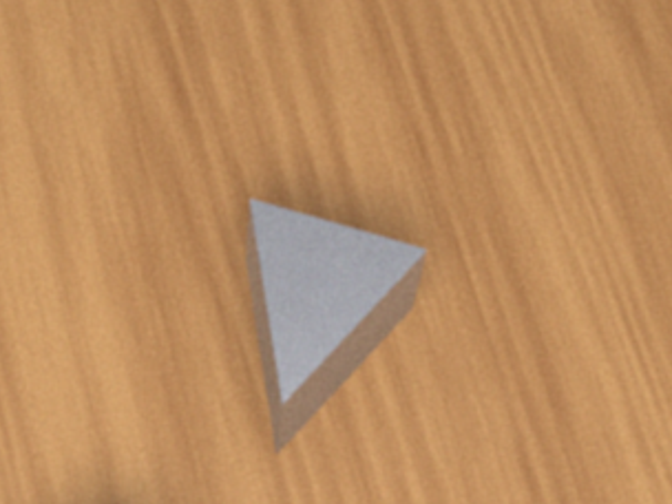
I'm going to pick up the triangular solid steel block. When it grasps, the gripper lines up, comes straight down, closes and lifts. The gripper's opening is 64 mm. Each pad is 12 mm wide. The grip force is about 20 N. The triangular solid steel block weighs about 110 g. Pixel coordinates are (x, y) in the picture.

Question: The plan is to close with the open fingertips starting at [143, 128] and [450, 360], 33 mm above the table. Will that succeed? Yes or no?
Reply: No
